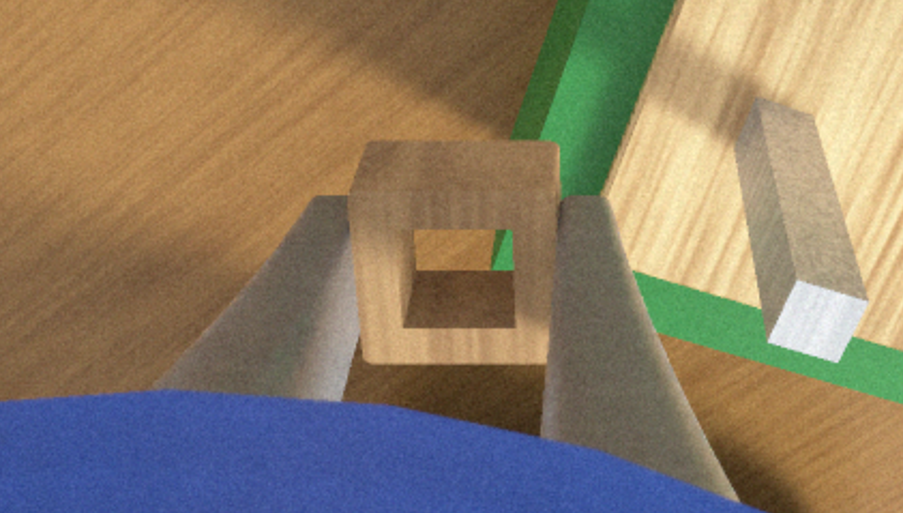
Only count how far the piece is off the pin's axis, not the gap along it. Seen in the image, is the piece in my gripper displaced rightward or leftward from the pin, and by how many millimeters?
Leftward, 36.0 mm

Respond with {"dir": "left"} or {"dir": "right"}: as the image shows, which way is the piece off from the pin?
{"dir": "left"}

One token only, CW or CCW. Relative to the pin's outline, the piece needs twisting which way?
CW

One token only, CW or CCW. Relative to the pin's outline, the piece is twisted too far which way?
CCW

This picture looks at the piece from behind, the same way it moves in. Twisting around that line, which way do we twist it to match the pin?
Clockwise.

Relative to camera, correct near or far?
Far
